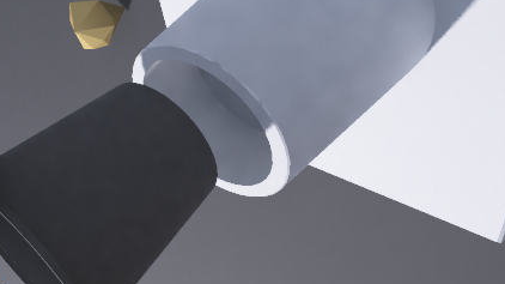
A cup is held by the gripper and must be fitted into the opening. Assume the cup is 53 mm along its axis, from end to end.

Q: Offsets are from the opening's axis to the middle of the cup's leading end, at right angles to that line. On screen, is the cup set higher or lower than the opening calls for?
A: higher
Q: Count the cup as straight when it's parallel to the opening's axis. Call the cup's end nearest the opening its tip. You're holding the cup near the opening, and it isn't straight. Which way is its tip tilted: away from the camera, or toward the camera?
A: away
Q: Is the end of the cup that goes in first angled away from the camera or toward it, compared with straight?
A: away
